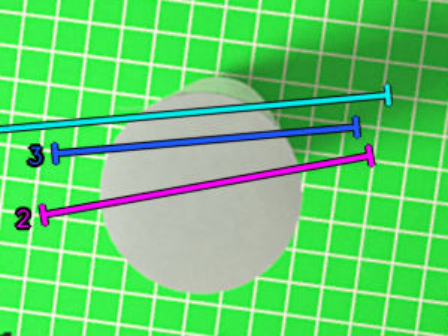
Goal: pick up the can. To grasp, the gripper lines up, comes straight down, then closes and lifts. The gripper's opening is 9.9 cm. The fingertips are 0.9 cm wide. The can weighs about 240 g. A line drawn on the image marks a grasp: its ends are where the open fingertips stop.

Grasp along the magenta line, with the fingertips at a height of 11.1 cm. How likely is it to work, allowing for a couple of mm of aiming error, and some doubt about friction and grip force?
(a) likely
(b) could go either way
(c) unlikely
a
